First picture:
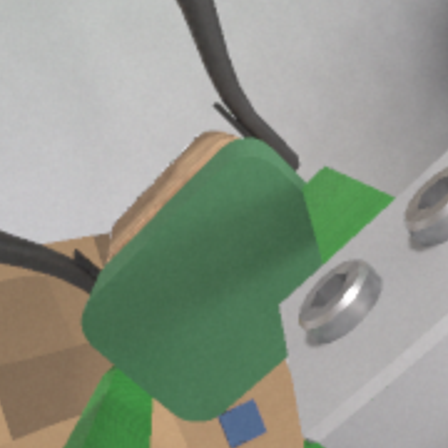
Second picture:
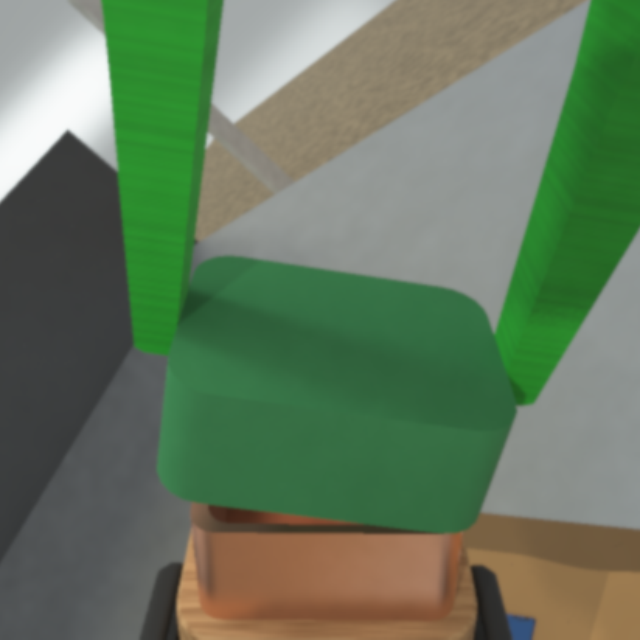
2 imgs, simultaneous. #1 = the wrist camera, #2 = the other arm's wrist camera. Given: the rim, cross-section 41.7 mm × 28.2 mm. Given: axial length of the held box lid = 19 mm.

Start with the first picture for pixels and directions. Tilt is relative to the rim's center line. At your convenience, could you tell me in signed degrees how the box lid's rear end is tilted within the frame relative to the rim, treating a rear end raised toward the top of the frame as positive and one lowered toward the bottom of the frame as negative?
-7°
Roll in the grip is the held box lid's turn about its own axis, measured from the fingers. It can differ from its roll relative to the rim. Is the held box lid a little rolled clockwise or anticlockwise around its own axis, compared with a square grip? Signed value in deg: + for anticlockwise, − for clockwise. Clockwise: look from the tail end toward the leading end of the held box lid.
0
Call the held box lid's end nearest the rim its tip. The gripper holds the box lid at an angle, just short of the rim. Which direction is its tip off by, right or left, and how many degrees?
Right, 7 degrees
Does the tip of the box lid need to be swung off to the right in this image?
No.
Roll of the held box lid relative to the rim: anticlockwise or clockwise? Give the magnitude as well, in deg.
0°
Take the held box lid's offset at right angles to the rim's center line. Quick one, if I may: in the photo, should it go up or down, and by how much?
Down, 3.3 mm
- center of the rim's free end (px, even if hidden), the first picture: (225, 267)
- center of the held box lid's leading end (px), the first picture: (221, 263)
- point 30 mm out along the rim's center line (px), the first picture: (247, 307)
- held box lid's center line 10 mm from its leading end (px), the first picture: (221, 281)
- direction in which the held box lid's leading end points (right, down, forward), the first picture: [0.00, -0.35, 0.94]
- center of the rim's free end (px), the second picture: (327, 461)
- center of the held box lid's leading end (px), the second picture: (321, 431)
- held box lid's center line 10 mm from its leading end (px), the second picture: (333, 380)
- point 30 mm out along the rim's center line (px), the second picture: (328, 308)
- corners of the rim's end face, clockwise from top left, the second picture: (213, 401), (443, 403), (469, 534), (185, 532)
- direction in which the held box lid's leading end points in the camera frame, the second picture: [-0.17, 0.89, 0.43]
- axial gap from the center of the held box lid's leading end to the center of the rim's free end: 9.9 mm
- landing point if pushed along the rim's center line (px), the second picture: (321, 478)
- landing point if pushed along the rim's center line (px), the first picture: (216, 252)
